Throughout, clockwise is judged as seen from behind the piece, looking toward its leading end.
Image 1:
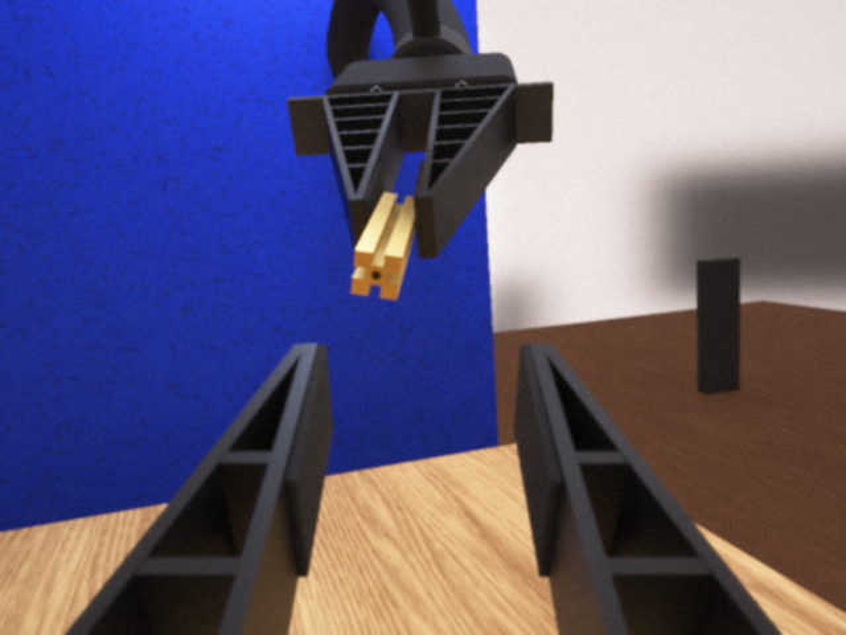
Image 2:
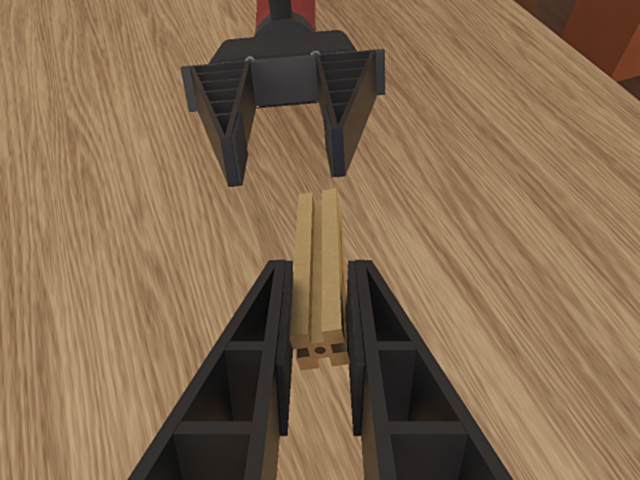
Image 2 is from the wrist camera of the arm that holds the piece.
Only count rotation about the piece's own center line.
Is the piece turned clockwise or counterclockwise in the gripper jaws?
counterclockwise
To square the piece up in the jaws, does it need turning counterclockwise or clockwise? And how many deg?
12° clockwise
